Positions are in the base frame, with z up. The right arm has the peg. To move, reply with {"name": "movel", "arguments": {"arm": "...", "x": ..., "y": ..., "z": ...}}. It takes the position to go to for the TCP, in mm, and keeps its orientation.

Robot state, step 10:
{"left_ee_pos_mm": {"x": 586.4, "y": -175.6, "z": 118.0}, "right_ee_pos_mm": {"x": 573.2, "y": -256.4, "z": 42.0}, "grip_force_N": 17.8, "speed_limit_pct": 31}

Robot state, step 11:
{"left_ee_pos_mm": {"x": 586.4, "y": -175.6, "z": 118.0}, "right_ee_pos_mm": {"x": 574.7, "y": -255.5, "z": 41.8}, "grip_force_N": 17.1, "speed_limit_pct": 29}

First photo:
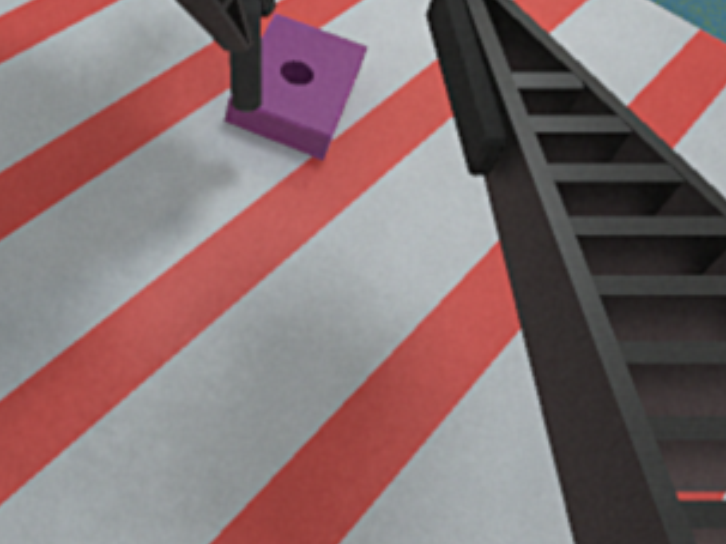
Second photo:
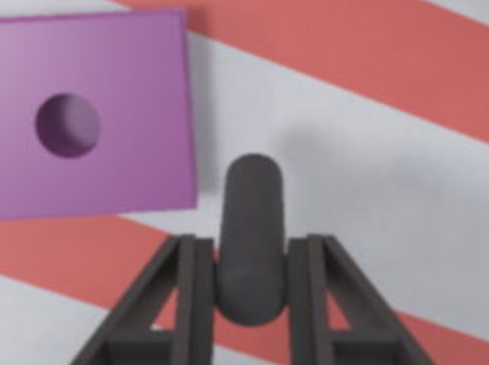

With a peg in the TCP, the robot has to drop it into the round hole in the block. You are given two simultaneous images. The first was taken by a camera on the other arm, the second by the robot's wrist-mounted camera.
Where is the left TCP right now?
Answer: {"x": 586.4, "y": -175.6, "z": 118.0}
